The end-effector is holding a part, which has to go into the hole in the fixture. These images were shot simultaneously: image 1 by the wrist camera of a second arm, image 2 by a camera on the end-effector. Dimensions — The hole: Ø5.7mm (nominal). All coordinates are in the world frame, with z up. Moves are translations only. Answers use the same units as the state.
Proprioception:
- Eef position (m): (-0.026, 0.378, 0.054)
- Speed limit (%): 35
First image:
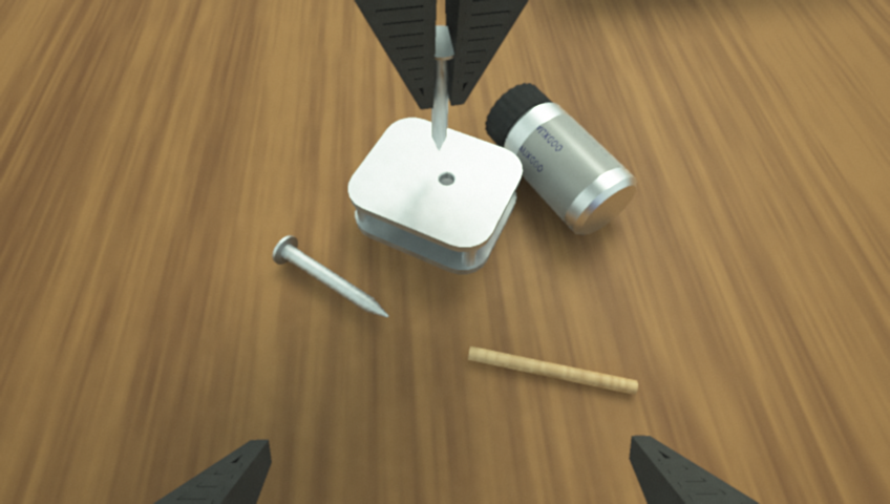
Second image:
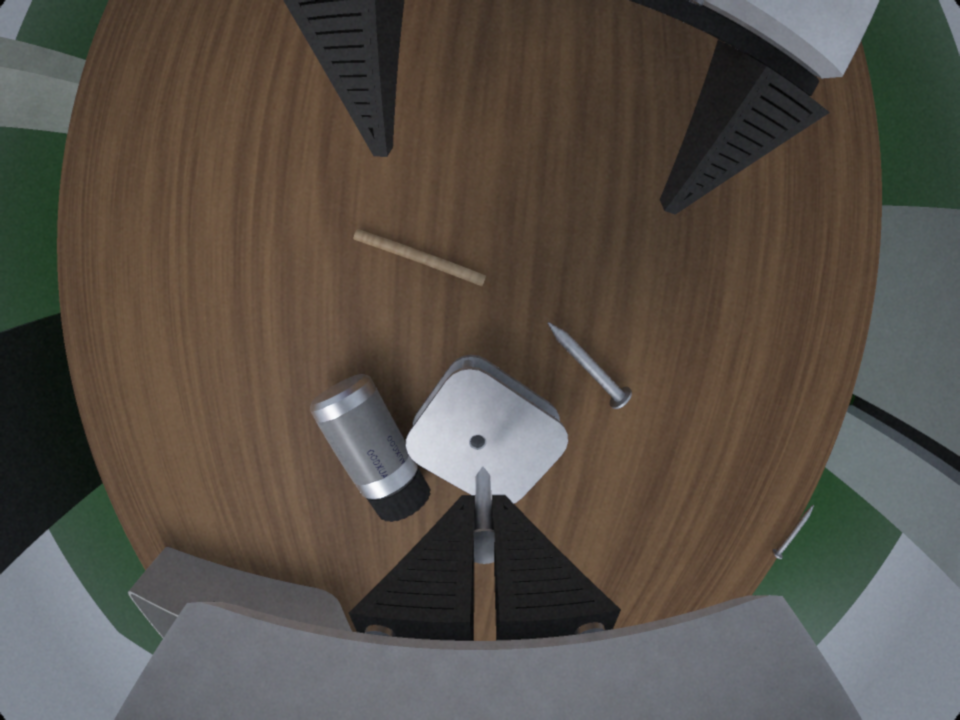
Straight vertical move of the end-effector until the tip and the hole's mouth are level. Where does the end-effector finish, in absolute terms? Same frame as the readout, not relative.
(-0.026, 0.378, 0.045)
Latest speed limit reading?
35%
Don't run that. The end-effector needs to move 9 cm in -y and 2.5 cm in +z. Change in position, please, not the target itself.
(0.000, -0.090, 0.025)
